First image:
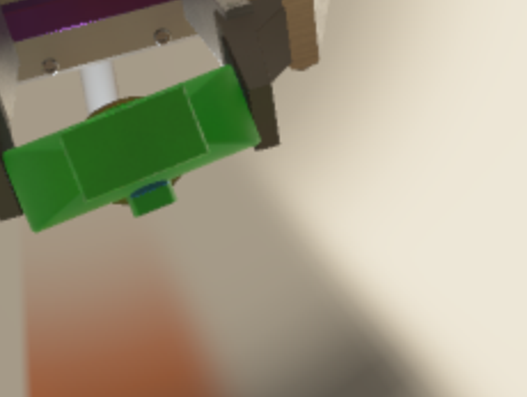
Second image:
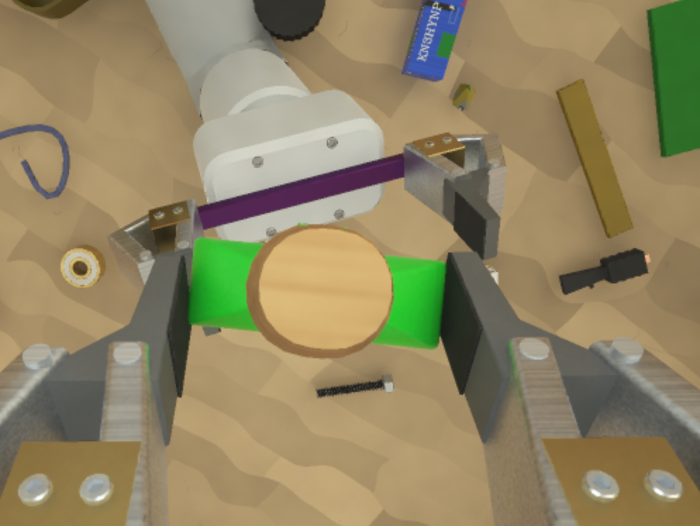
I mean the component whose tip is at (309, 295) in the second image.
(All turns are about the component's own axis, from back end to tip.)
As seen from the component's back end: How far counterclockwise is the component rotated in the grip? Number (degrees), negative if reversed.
-7
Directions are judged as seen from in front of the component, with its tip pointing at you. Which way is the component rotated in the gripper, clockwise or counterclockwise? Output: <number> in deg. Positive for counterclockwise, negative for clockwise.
7
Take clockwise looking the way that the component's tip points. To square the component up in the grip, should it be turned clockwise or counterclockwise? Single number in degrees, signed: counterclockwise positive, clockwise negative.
7
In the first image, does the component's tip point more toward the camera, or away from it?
Toward
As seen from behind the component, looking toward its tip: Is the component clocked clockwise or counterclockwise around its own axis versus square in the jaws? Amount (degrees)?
Clockwise, 7 degrees
